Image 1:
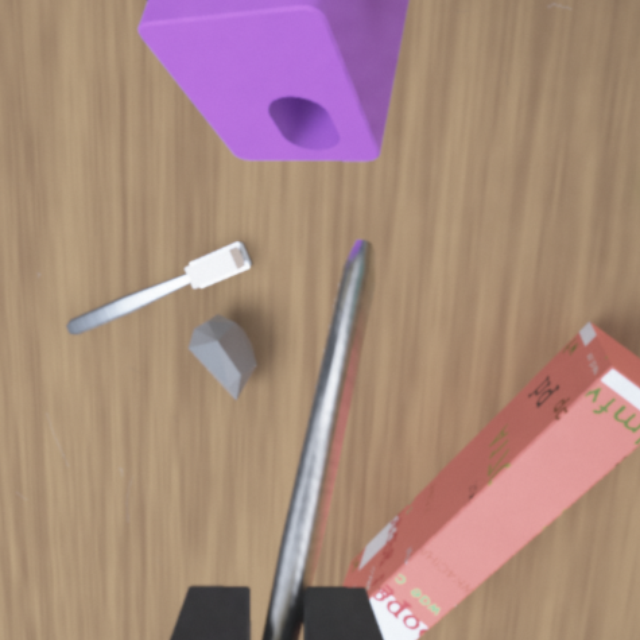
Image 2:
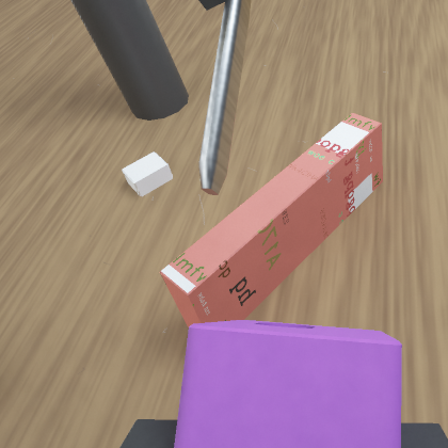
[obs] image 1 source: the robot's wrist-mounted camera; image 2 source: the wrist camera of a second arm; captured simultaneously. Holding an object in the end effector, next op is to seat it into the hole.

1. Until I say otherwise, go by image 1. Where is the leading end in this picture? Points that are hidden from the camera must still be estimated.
(365, 247)

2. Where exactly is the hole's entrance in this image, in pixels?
(304, 125)

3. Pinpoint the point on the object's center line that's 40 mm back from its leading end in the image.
(294, 578)

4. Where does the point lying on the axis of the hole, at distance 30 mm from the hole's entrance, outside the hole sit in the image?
(261, 305)

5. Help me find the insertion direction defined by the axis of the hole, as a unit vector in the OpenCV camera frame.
[0.22, -0.93, 0.31]

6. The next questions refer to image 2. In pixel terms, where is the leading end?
(209, 191)

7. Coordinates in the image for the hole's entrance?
(285, 325)

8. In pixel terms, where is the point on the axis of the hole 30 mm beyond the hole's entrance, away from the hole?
(297, 158)

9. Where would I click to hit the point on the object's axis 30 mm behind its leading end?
(232, 43)

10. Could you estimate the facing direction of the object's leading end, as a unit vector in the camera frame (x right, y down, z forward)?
[-0.10, 0.96, -0.27]

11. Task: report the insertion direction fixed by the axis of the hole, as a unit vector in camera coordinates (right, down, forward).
[-0.07, 0.96, -0.27]

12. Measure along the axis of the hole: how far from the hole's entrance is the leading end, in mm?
21.8 mm

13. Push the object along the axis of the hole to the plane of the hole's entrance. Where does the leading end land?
(194, 318)

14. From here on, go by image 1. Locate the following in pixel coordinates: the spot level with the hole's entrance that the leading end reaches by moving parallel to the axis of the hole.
(392, 105)

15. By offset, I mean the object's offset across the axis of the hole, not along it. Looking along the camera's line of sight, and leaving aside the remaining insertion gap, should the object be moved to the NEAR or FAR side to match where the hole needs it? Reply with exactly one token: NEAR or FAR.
FAR

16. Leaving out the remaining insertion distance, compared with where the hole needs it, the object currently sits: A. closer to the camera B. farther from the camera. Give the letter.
A
